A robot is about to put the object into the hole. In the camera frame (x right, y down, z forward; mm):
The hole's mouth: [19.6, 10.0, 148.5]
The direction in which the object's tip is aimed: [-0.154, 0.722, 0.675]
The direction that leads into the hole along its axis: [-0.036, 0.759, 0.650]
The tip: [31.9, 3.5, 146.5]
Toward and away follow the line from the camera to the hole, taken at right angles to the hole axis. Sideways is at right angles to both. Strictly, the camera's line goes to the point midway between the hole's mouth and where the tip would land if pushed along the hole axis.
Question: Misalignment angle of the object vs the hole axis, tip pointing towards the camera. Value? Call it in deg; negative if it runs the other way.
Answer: -1
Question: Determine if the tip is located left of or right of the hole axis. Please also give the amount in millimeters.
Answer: Right, 11 mm
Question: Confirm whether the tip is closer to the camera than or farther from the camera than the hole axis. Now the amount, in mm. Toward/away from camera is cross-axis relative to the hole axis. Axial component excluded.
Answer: Farther, 6 mm
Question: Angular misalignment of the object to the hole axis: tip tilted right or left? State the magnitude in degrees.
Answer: Left, 7 deg
